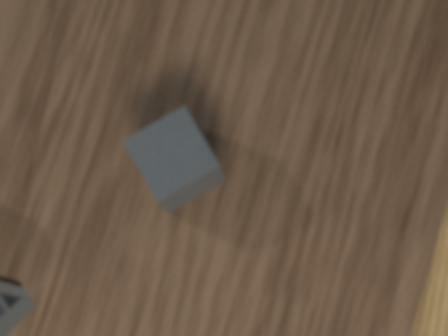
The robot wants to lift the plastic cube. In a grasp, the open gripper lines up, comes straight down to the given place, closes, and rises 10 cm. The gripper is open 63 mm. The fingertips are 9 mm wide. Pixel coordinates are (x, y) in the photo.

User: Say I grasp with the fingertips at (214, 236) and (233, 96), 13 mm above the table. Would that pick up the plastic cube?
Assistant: No
